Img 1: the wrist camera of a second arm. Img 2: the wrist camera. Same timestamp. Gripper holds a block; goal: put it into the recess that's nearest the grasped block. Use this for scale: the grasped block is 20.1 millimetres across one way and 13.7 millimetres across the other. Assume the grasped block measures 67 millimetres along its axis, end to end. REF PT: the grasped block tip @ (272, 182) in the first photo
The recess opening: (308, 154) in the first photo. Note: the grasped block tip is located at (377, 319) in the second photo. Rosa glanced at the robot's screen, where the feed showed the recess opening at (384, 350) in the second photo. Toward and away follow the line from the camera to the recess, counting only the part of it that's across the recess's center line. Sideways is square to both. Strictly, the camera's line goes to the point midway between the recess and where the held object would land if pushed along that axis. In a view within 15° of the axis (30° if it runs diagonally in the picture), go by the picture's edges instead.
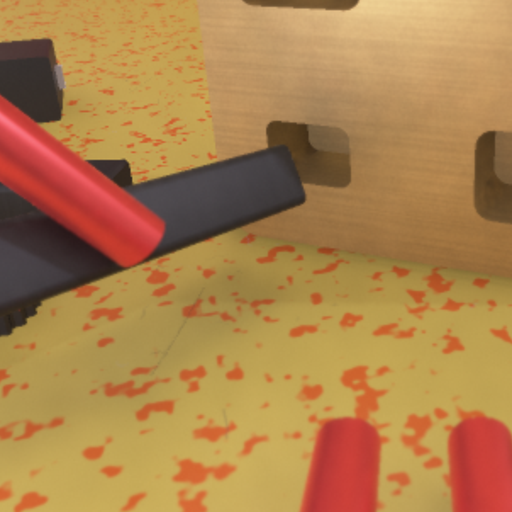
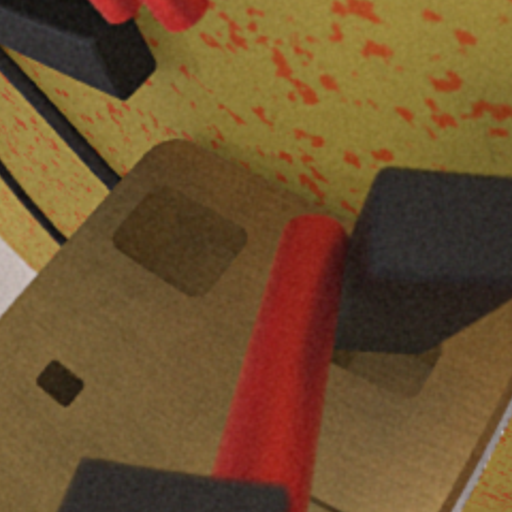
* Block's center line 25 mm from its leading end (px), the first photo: (176, 213)
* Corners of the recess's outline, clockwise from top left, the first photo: (265, 119), (348, 128), (351, 189), (270, 178)
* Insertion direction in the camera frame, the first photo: [0.32, -0.37, 0.87]
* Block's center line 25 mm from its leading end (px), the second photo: (398, 295)
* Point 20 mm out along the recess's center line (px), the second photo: (376, 314)
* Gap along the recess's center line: 17.8 mm
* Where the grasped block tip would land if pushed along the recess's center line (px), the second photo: (384, 350)
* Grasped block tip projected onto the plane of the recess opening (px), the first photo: (308, 154)
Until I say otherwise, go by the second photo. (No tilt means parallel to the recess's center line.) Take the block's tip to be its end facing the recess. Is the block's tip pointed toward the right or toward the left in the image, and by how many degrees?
Toward the left, 10°
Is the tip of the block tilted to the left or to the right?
The tip is tilted to the left.
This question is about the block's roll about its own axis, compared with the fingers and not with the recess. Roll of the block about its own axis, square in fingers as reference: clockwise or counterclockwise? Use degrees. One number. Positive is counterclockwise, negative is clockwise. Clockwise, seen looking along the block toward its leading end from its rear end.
-1
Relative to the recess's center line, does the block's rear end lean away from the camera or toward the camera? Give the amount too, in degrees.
16 deg toward
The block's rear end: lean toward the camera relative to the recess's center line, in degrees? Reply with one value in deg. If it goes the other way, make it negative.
16
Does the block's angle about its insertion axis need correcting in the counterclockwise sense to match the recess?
No.
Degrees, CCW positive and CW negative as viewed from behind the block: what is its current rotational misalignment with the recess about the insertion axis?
28°
